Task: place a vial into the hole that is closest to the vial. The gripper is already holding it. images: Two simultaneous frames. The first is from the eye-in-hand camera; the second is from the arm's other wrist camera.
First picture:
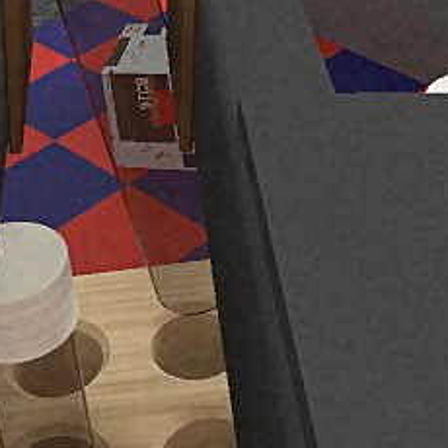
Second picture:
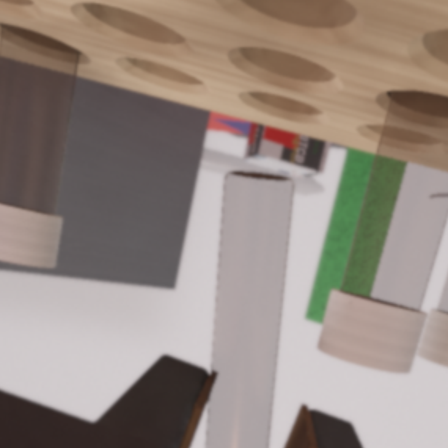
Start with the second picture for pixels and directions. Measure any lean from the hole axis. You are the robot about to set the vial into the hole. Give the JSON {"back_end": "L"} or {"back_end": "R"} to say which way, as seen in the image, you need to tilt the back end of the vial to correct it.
{"back_end": "L"}

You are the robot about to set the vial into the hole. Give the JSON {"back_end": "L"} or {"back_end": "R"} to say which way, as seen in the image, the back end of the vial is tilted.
{"back_end": "R"}

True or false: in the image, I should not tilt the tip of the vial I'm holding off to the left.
True

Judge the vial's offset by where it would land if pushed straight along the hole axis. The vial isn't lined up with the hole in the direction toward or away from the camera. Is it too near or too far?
Too near

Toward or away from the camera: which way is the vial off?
Toward the camera

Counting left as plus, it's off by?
1.7 mm

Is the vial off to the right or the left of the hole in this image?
The left

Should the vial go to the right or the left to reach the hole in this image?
The right
